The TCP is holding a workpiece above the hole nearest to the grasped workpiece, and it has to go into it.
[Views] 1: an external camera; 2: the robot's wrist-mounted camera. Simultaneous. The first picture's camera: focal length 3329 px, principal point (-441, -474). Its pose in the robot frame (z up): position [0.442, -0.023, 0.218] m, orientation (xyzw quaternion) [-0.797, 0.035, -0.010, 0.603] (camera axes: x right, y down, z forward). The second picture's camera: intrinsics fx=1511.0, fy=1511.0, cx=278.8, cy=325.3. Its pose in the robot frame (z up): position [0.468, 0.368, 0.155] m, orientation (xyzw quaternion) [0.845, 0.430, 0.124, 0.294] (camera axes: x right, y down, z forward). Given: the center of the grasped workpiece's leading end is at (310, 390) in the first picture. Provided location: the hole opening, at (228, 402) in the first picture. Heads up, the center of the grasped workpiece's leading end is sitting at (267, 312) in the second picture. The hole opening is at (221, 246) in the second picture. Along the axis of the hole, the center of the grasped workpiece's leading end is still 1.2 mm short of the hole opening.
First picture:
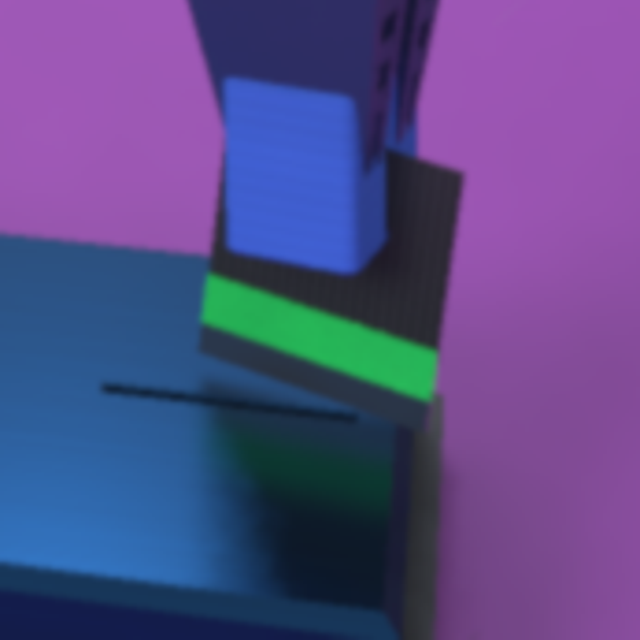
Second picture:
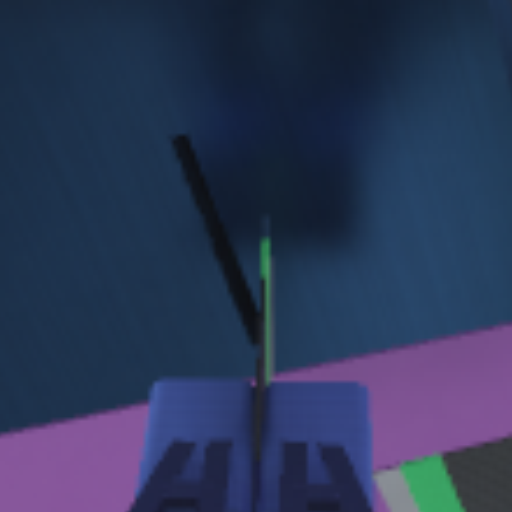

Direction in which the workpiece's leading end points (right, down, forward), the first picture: [-0.05, 0.95, 0.30]
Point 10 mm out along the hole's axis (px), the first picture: (230, 321)
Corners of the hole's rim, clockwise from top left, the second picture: (170, 140), (186, 136), (269, 343), (254, 346)
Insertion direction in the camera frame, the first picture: [0.03, 0.96, 0.27]
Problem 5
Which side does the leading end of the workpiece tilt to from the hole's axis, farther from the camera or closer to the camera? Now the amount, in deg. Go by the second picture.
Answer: 4 degrees closer
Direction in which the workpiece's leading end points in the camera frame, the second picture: [0.03, -0.66, 0.75]
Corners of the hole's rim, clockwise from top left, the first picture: (104, 383), (355, 412), (354, 421), (102, 391)
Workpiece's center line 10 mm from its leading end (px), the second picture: (264, 375)
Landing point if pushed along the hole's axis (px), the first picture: (310, 400)
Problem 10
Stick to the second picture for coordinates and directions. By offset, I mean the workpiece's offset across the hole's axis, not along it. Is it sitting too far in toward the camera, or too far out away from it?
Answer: Too far out away from it
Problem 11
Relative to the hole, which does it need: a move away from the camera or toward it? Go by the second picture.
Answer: toward
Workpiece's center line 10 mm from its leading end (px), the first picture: (321, 311)
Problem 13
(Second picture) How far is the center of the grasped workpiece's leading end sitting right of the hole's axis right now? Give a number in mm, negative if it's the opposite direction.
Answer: +5.7
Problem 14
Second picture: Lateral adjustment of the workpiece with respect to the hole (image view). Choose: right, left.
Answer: Left
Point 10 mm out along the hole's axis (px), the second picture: (214, 301)
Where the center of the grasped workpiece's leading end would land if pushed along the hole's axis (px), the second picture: (268, 305)
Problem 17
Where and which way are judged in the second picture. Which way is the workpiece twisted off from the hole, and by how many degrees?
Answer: Clockwise, 18°
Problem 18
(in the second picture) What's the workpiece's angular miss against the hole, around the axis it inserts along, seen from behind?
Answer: 18 degrees clockwise
